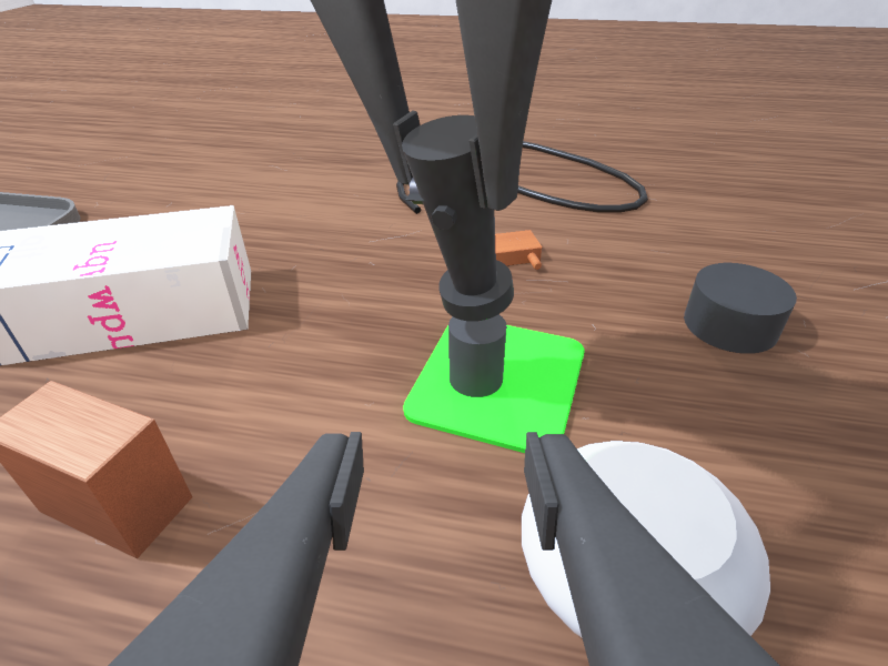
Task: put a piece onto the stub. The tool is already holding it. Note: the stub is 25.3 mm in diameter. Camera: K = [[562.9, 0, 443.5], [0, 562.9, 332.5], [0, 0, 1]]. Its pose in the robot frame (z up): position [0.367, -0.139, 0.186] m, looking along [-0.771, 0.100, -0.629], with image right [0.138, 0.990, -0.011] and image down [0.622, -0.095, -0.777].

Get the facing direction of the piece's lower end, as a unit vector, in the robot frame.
[-0.08, 0.19, -0.98]
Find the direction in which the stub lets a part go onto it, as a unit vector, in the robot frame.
[0.00, 0.00, -1.00]
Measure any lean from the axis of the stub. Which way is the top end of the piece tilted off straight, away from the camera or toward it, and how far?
Toward the camera, 6.7 degrees
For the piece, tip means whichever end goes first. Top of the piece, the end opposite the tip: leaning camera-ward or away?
Camera-ward
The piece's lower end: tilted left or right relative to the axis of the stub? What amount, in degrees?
right, 9.8°
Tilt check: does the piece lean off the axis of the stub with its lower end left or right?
right
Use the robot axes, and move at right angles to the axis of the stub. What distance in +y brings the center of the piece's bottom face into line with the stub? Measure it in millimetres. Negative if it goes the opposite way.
0.3
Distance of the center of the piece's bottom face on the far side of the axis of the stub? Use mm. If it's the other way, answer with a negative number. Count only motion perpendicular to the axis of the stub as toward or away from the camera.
-0.4
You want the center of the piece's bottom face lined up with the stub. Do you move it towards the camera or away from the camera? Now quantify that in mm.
away, 0.4 mm
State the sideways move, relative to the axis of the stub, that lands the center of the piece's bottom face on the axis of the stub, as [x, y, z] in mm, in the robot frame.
[-0.3, 0.3, 0.0]
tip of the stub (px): [477, 325]
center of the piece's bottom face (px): [478, 296]
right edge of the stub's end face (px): [507, 326]
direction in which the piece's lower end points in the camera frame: [0.19, 0.69, 0.69]
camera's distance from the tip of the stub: 24.4 cm
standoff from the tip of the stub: 15.6 mm
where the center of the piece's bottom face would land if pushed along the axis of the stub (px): [477, 326]
